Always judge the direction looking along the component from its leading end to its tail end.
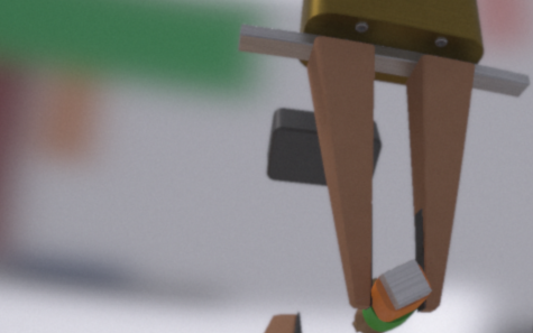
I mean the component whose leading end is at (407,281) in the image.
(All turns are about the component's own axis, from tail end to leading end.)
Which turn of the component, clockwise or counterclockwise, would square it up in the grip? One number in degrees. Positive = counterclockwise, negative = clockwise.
-27
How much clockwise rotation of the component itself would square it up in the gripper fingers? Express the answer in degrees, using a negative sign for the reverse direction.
27
